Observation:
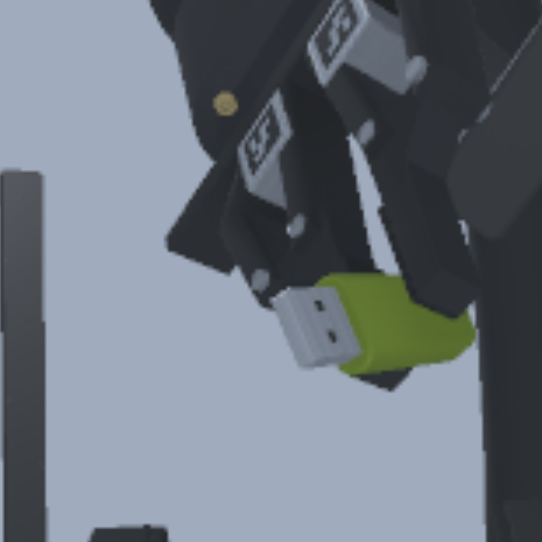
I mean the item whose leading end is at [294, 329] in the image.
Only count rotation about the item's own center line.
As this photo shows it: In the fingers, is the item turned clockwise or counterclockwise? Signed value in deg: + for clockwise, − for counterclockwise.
17
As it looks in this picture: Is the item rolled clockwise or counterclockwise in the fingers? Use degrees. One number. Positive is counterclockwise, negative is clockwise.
-17
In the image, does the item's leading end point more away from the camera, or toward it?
Toward
